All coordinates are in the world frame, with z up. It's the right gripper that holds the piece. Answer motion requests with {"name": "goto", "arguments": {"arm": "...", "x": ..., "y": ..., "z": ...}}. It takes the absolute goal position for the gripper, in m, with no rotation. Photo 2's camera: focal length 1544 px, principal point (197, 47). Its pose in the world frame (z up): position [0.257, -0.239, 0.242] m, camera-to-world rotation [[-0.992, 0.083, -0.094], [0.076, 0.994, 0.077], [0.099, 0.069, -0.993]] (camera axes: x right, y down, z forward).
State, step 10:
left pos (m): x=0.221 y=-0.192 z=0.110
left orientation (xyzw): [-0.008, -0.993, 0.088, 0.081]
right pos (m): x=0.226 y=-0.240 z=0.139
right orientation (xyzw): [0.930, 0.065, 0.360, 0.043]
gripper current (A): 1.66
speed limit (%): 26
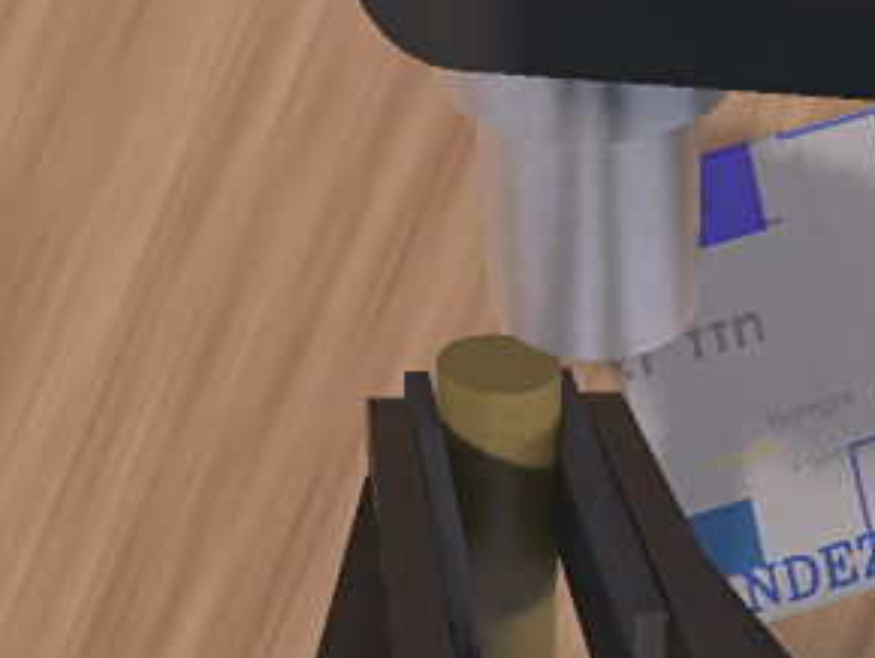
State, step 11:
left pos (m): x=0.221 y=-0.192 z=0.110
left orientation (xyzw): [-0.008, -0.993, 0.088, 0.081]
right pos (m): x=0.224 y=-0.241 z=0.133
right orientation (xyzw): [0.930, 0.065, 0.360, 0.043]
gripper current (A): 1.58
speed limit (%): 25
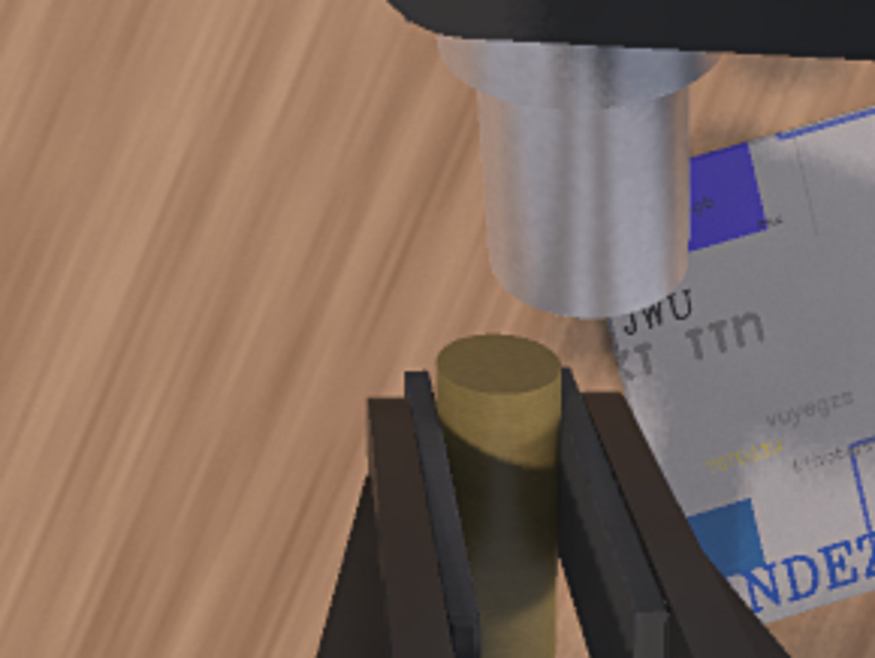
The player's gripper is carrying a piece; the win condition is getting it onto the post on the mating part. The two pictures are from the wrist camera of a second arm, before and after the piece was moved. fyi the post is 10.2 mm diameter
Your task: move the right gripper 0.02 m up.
{"name": "goto", "arguments": {"arm": "right", "x": 0.224, "y": -0.241, "z": 0.153}}
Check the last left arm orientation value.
[-0.008, -0.993, 0.088, 0.081]
